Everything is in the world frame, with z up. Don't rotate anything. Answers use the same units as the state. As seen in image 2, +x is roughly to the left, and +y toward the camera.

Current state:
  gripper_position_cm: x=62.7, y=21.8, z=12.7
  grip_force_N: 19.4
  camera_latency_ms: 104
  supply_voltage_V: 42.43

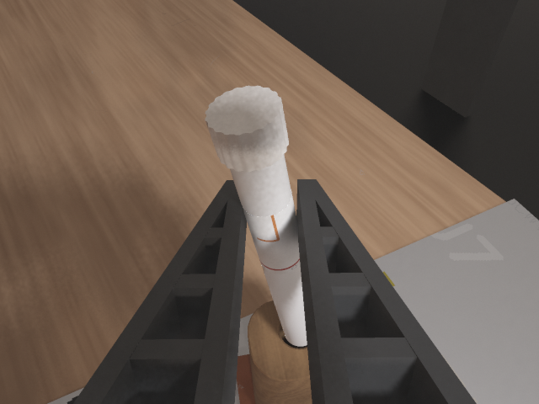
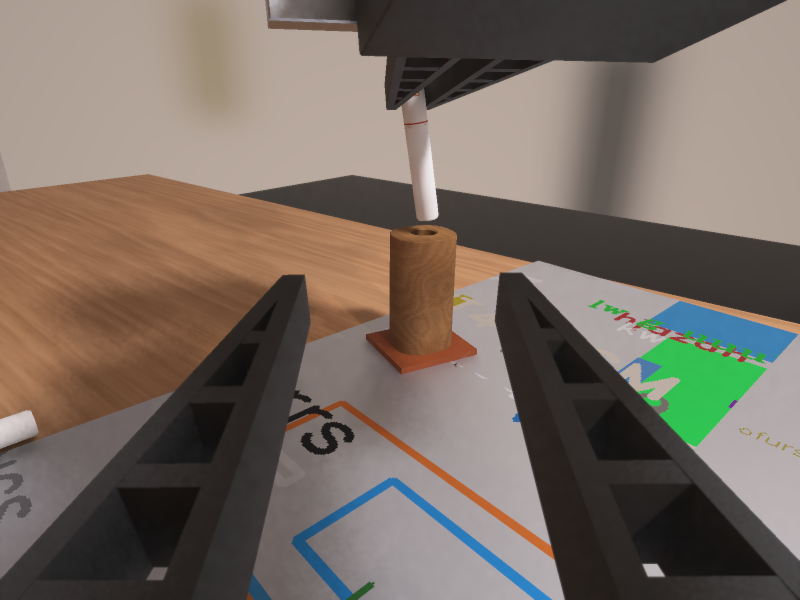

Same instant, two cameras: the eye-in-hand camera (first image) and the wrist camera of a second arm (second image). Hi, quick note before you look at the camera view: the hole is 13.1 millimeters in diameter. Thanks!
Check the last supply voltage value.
42.43 V
